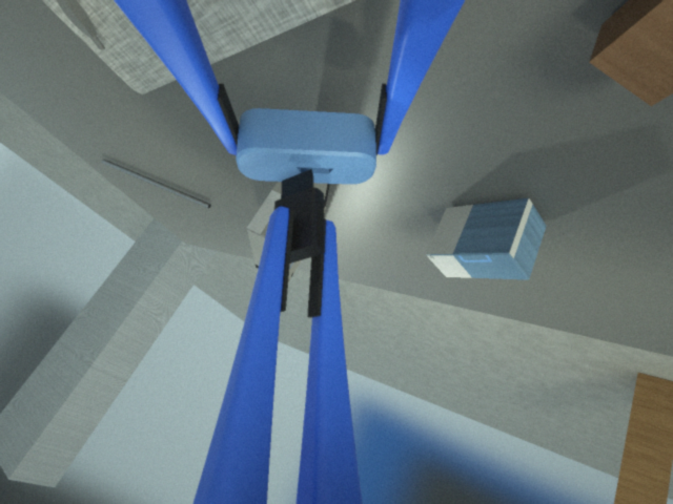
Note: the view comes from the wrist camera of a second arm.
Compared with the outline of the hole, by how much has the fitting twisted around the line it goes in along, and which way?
Anticlockwise, 34.5°.
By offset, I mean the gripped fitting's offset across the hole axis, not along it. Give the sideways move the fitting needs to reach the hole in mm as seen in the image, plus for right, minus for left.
+5 mm
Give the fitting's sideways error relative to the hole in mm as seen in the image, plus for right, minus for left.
-5 mm
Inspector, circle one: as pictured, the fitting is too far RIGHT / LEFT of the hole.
Left
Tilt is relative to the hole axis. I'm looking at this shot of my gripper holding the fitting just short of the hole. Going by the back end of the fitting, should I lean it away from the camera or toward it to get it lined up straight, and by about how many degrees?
Away from the camera, 5.8°
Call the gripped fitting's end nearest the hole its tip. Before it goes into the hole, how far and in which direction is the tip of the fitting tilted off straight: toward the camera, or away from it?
5.8° away from the camera
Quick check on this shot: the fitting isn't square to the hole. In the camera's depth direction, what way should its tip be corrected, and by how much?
Toward the camera, 5.8°
